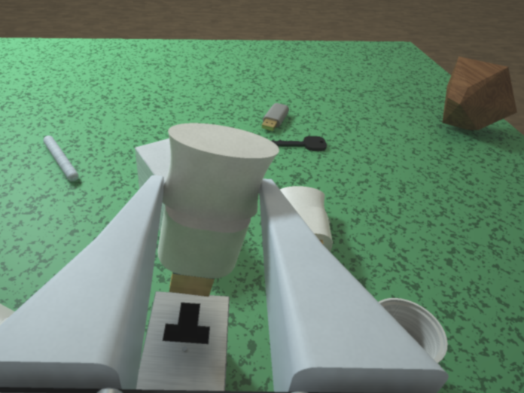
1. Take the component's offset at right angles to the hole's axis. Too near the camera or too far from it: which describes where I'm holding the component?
Too far from it.
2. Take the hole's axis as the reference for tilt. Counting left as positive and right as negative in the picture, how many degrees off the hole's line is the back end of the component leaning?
-9°
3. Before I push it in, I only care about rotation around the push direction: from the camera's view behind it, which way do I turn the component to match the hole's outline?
Clockwise
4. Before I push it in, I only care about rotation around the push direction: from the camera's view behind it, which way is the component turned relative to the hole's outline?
Counterclockwise
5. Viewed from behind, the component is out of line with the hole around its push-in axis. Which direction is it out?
Counterclockwise
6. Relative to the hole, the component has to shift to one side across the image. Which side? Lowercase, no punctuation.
left
